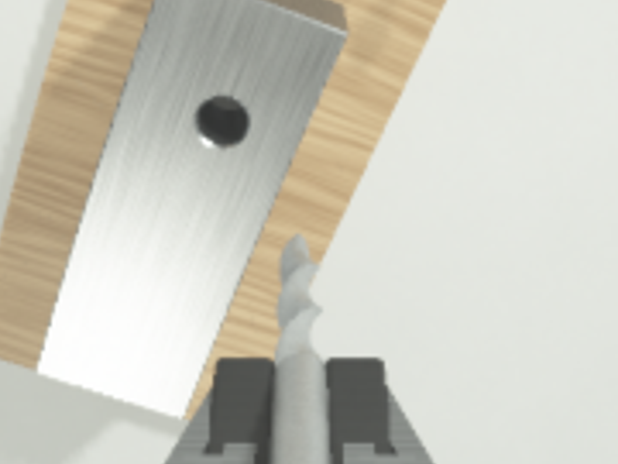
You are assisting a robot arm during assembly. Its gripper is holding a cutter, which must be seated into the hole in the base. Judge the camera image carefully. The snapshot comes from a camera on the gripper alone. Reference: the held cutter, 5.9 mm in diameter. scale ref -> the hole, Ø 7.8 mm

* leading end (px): (299, 252)
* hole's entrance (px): (222, 122)
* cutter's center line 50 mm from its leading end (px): (299, 423)
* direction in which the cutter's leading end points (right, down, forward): [-0.01, -0.52, 0.86]
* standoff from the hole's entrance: 9.0 mm
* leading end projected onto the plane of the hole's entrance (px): (300, 226)
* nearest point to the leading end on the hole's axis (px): (217, 142)

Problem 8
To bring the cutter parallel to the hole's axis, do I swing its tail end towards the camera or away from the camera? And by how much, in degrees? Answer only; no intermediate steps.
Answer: away, 6°

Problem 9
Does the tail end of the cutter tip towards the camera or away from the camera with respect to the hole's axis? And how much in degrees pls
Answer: towards, 6°

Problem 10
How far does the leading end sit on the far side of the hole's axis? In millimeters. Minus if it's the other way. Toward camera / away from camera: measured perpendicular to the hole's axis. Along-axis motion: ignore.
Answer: 16.0

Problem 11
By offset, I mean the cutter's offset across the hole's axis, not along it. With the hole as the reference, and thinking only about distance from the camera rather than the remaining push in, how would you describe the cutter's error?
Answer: Further from the camera than the target

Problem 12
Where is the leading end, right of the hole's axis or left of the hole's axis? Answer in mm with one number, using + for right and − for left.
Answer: 13.5

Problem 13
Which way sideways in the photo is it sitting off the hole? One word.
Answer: right
